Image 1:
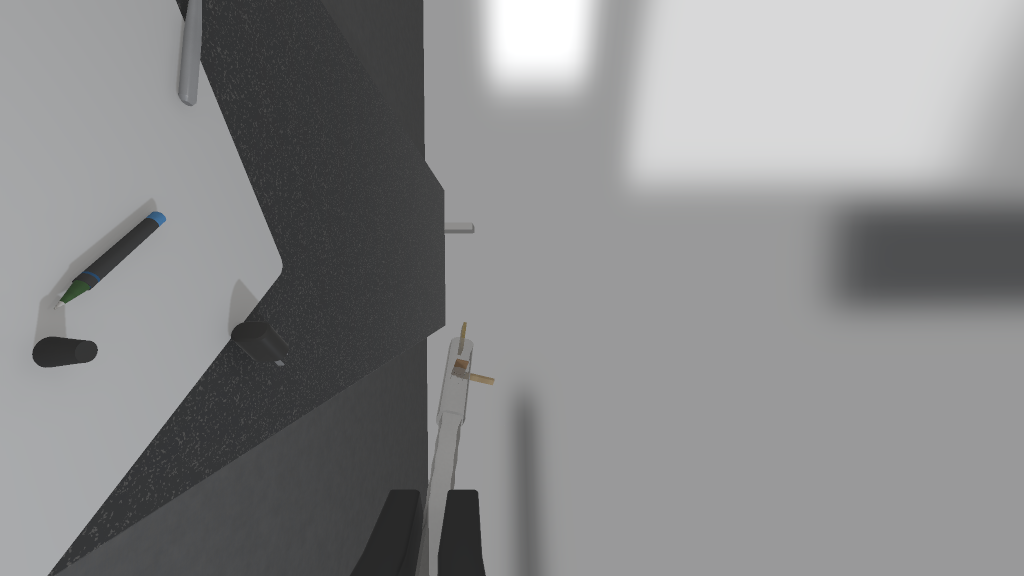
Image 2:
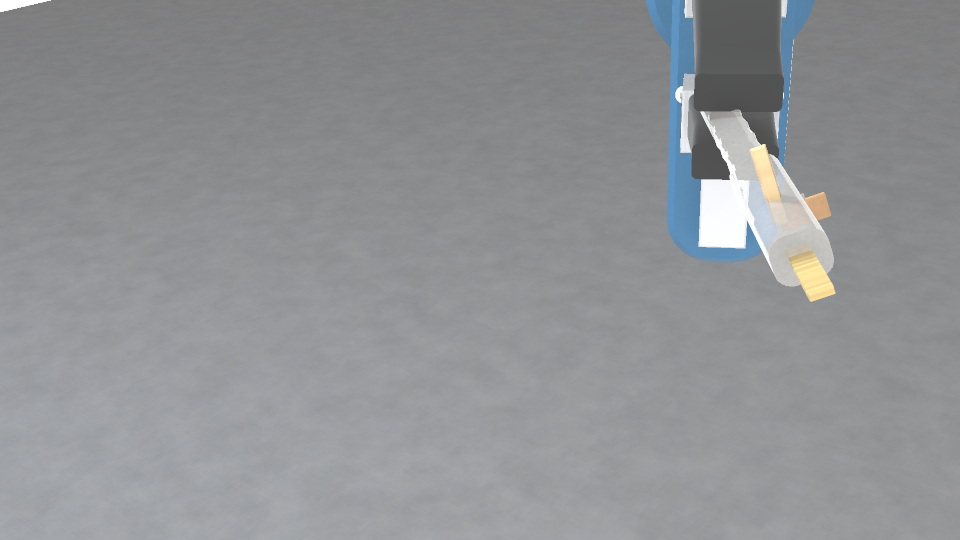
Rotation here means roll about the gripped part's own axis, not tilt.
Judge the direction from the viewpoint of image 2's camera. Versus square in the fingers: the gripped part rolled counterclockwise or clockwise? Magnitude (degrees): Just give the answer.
Counterclockwise, 19.2°
